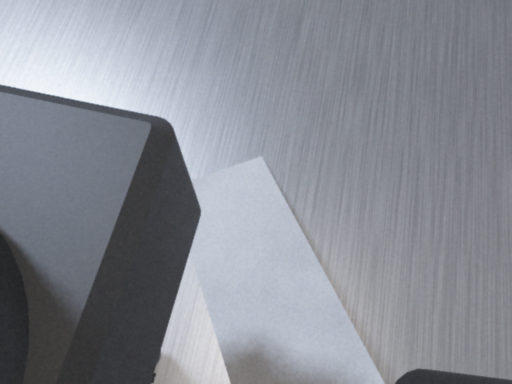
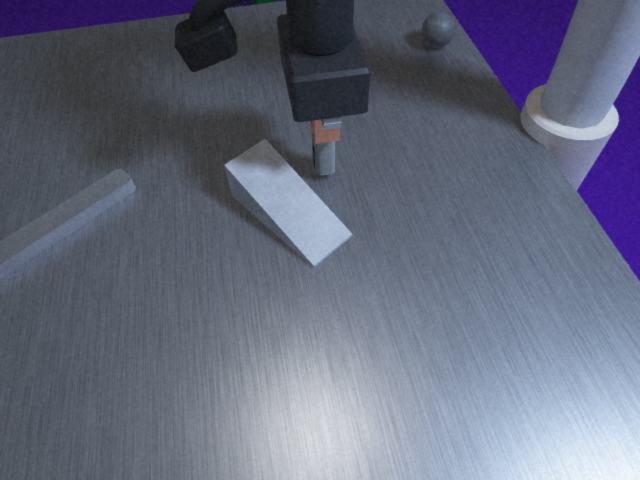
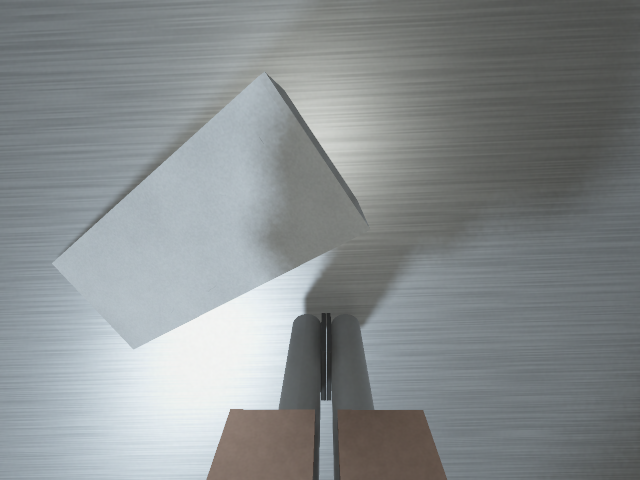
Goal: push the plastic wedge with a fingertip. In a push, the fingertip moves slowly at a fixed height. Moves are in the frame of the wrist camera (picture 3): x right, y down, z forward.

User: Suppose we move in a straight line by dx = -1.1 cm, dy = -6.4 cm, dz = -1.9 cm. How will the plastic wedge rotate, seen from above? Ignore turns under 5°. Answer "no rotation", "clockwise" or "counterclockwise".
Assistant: counterclockwise
